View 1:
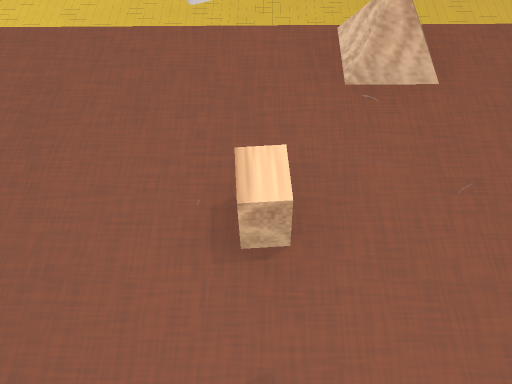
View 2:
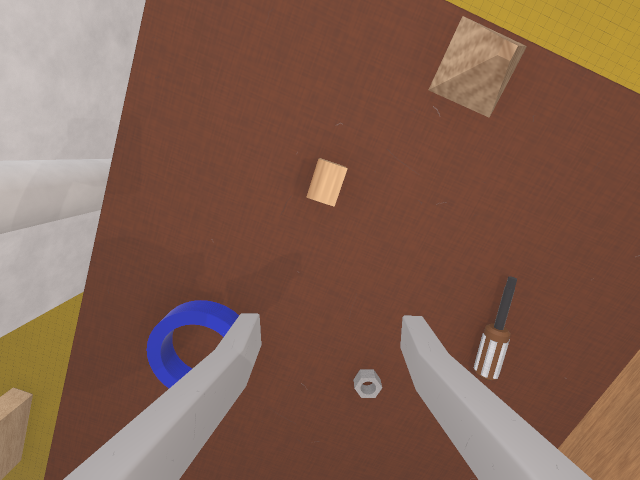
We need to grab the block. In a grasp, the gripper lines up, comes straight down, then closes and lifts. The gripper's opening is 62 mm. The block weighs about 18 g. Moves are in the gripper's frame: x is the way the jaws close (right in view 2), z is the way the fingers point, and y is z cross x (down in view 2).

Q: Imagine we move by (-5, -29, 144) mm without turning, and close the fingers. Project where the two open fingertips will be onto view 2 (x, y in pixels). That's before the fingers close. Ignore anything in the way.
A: (289, 209) and (361, 209)

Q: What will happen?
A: A finger catches its edge, and pushes it aside.
